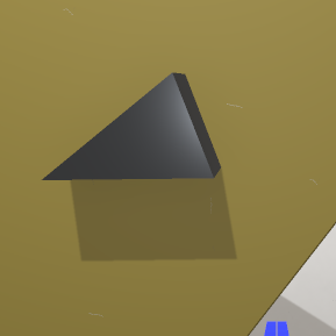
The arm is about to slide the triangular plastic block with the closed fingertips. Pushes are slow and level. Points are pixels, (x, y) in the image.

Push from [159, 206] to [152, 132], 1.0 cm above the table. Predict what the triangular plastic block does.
It slides along with almost no turn.
